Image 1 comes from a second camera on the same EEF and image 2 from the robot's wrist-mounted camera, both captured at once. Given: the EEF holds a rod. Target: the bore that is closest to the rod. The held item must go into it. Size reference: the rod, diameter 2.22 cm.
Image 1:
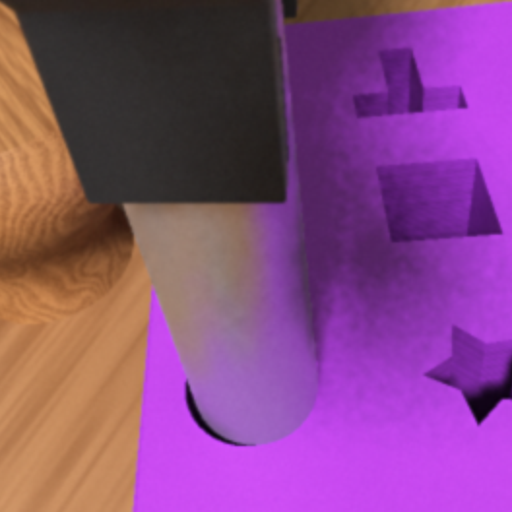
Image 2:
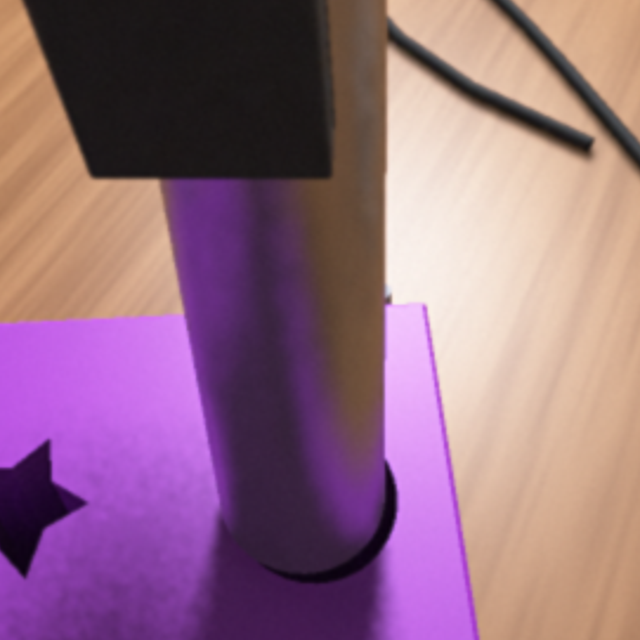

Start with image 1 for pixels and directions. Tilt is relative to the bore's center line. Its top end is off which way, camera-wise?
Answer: Toward the camera.

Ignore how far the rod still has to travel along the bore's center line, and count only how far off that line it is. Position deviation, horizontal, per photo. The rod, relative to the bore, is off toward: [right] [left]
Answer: Right

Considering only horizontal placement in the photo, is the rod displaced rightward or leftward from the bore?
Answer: It's displaced rightward.
